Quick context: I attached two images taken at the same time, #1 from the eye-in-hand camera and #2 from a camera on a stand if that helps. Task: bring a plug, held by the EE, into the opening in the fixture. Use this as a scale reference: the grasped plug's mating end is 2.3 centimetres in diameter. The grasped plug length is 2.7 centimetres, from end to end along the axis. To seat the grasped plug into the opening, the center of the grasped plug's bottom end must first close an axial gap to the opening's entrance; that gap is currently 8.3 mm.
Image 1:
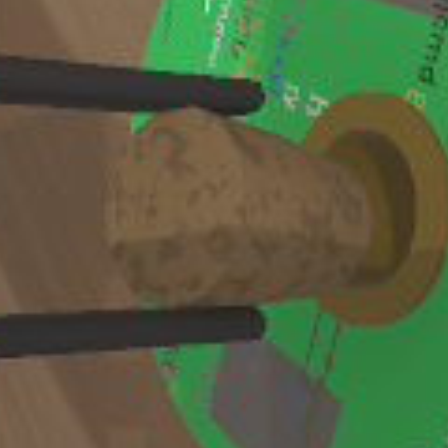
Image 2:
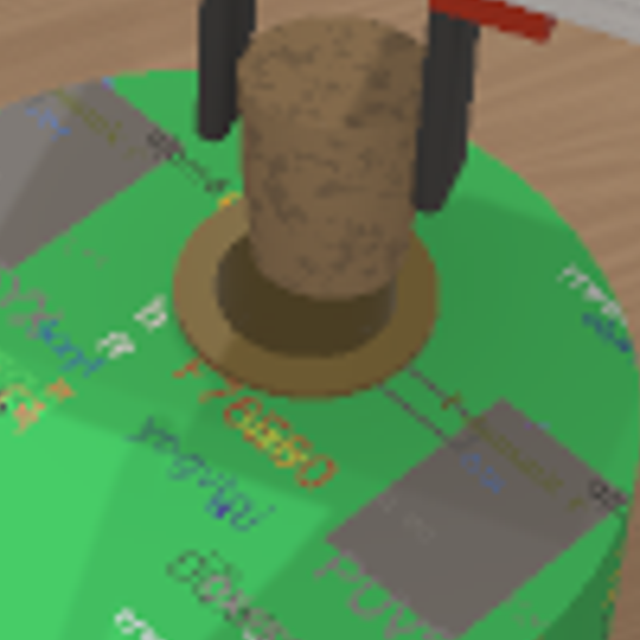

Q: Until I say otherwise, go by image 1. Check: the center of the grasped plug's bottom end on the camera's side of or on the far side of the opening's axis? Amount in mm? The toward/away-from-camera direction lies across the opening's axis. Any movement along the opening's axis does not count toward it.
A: 0.2 mm to the camera's side
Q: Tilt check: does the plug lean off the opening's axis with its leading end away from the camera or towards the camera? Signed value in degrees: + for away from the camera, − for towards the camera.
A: +11.7
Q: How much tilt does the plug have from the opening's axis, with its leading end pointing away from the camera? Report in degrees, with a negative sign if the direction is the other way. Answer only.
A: +11.7
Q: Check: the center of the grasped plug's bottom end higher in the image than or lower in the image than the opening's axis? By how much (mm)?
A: 2.6 mm lower
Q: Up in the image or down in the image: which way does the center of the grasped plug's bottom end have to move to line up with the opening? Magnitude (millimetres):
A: 2.6 mm up
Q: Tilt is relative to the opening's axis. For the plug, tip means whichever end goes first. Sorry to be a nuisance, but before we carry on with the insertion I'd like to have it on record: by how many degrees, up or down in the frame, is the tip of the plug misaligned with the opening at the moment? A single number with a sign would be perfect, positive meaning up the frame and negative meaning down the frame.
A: -5.5°
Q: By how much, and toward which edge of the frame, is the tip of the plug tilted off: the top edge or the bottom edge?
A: 5.5° toward the bottom edge
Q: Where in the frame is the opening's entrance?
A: [358, 209]
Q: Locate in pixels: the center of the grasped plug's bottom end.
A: [313, 227]
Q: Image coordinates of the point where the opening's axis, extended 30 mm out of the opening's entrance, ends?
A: [179, 206]
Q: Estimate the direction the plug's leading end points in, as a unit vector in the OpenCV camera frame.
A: [0.72, 0.10, 0.69]
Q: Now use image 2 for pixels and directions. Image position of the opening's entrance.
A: [306, 287]
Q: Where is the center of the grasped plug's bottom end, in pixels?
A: [329, 250]
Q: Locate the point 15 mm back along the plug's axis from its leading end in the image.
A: [333, 153]
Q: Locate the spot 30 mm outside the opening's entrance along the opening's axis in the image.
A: [316, 129]
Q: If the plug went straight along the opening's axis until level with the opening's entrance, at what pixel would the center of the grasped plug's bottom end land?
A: [326, 293]
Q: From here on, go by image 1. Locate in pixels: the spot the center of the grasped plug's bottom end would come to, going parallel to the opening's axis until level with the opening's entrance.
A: [359, 227]
